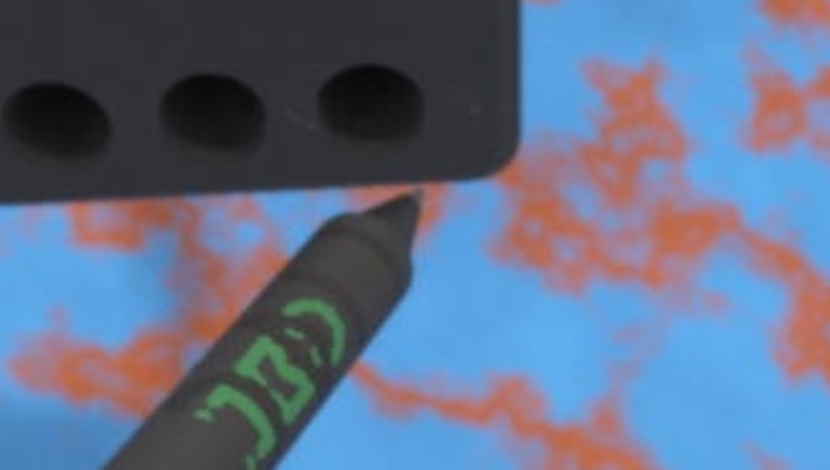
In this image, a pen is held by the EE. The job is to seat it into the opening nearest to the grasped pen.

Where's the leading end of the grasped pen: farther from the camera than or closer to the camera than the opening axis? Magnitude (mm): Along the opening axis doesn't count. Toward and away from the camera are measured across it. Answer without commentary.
1 mm closer
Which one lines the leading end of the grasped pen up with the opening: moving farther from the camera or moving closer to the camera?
Farther
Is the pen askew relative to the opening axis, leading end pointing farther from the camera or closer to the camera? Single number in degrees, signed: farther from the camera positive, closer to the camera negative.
15
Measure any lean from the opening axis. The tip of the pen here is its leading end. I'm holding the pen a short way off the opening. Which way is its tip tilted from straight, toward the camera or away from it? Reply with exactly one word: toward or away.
away
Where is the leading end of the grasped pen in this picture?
(419, 192)
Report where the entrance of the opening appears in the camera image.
(369, 112)
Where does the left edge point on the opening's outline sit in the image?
(313, 114)
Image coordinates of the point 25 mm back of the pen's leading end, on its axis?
(324, 307)
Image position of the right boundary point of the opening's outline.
(426, 111)
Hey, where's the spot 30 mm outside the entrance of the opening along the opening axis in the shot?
(371, 314)
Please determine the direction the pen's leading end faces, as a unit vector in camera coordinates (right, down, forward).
[0.34, -0.55, 0.76]
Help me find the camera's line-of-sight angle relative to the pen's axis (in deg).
29
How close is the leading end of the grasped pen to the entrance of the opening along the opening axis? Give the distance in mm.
14 mm
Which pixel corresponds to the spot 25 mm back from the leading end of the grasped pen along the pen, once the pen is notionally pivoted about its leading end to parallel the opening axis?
(426, 376)
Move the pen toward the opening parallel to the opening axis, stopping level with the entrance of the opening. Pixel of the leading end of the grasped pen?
(416, 102)
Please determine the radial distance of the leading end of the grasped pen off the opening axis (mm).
5
